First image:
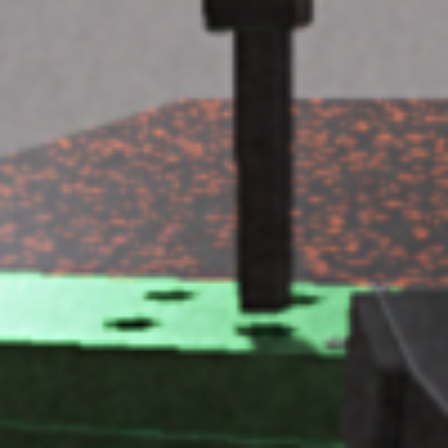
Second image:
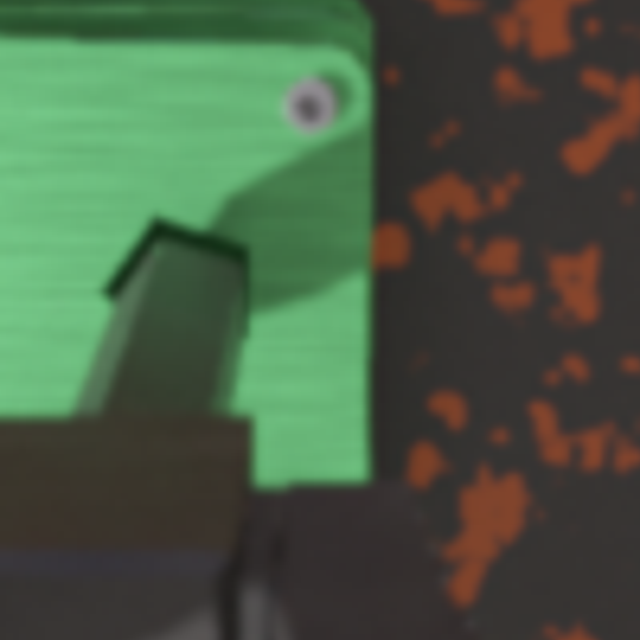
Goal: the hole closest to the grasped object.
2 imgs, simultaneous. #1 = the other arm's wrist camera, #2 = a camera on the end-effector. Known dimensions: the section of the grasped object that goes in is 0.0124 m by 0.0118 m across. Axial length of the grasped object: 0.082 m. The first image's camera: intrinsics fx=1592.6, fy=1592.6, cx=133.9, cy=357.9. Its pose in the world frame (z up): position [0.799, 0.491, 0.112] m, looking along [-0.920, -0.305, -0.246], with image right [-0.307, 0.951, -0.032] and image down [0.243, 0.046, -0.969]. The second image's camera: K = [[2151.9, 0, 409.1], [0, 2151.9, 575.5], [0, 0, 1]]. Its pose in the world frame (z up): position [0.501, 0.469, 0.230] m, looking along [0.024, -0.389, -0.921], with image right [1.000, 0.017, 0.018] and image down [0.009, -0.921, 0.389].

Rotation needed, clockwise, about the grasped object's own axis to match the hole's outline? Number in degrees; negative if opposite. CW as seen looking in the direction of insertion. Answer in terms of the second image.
0
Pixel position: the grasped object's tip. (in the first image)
(263, 310)
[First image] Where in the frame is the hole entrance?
(264, 329)
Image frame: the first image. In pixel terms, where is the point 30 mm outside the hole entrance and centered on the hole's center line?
(262, 186)
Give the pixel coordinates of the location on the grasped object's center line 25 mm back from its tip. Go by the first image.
(261, 190)
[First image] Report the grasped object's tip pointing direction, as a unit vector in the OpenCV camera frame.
[0.03, 0.97, 0.25]
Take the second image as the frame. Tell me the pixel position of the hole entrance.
(182, 291)
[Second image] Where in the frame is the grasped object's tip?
(185, 304)
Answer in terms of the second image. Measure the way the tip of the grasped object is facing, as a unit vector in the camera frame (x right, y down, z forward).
[-0.02, -0.39, 0.92]
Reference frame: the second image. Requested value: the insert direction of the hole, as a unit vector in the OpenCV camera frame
[-0.02, -0.39, 0.92]
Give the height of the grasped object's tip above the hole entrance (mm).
4
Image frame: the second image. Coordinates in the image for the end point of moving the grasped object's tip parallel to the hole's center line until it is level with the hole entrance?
(189, 292)
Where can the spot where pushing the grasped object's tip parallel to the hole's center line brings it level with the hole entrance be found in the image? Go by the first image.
(263, 330)
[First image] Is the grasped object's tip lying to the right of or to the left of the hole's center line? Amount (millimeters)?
0 mm
